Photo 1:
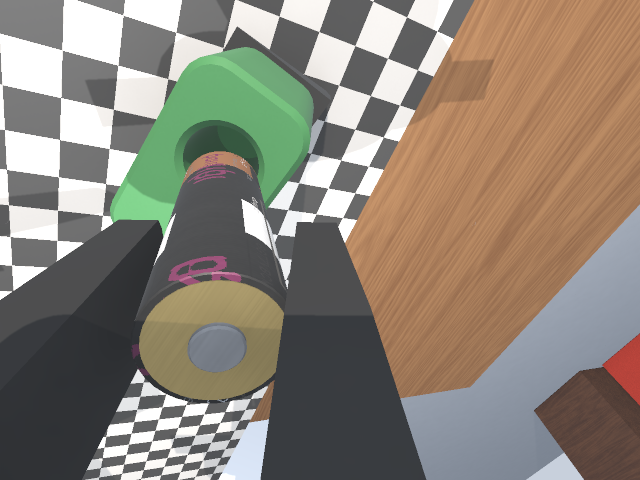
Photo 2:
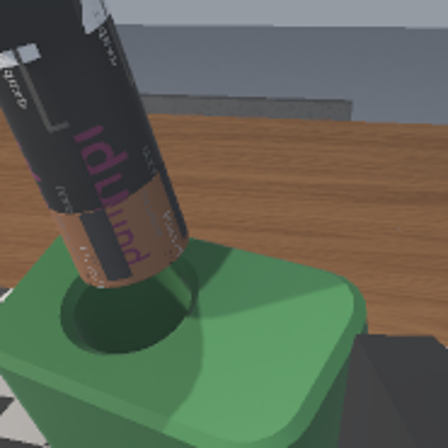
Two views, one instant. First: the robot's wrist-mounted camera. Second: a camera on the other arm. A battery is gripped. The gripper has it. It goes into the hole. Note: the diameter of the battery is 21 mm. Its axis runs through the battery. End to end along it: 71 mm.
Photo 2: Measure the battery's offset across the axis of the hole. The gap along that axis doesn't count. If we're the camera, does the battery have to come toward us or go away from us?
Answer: toward us
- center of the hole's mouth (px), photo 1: x=219, y=165
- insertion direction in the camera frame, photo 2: [0.25, 0.60, 0.76]
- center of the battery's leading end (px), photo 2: x=134, y=253
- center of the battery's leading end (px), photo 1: x=222, y=187
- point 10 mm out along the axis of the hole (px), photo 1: x=211, y=176
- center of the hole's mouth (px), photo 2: x=128, y=298
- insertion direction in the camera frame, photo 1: [0.01, -0.46, 0.89]
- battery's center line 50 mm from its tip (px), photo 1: x=219, y=270
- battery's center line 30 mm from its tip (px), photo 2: x=69, y=96
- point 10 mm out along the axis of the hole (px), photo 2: x=112, y=261
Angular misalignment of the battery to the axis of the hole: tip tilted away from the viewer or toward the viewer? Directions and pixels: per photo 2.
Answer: toward
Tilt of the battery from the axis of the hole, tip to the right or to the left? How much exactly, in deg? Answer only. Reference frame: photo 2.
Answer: right, 1 deg
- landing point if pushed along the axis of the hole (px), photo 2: x=146, y=285
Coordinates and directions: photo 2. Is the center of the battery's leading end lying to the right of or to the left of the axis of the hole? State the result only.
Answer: right
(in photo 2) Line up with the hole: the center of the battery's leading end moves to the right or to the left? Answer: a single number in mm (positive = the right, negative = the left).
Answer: -4.1
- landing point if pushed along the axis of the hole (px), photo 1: x=228, y=177
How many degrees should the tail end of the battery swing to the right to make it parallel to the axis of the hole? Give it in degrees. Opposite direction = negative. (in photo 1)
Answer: -13
